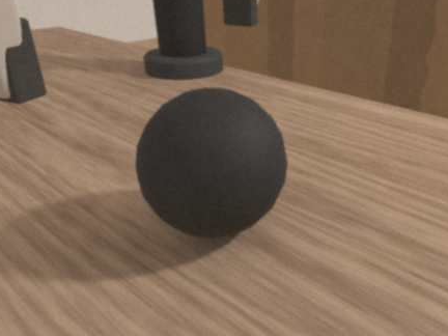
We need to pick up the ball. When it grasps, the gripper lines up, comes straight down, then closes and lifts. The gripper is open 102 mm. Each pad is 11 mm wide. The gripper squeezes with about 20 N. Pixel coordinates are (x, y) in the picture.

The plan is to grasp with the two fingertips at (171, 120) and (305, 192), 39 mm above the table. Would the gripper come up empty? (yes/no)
no
